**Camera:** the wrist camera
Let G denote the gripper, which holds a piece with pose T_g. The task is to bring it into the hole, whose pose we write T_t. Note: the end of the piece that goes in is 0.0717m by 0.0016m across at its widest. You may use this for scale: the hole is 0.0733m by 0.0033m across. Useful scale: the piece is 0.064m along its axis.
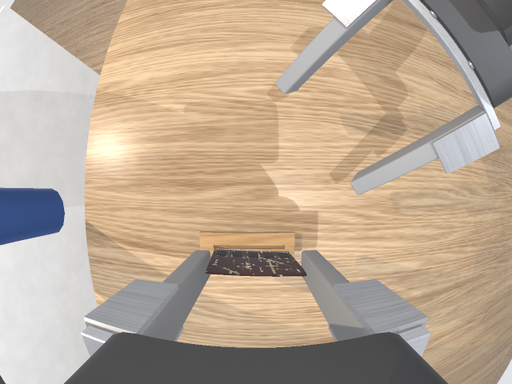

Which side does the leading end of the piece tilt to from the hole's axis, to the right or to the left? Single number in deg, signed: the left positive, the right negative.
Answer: 5

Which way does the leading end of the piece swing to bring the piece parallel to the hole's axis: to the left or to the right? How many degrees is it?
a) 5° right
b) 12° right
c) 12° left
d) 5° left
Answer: a

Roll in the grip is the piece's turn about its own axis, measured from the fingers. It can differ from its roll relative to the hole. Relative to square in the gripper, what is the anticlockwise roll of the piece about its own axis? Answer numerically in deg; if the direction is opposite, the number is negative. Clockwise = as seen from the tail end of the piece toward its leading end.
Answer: -3

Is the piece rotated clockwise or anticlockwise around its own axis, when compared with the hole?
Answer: clockwise

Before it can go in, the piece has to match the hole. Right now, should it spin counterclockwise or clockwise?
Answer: counterclockwise

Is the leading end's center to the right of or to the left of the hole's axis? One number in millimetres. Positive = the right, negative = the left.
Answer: 3

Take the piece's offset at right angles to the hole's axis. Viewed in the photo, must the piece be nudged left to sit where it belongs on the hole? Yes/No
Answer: Yes
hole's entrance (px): (249, 247)
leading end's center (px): (251, 251)
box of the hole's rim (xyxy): [213, 245, 284, 248]
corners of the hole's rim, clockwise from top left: (213, 245), (284, 245), (284, 248), (213, 248)
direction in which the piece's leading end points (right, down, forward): [-0.08, 0.00, 1.00]
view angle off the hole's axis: 15°
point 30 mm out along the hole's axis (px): (248, 256)
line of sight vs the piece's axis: 16°
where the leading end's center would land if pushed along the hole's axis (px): (252, 247)
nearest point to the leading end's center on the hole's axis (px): (248, 251)
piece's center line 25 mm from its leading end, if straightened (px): (251, 258)
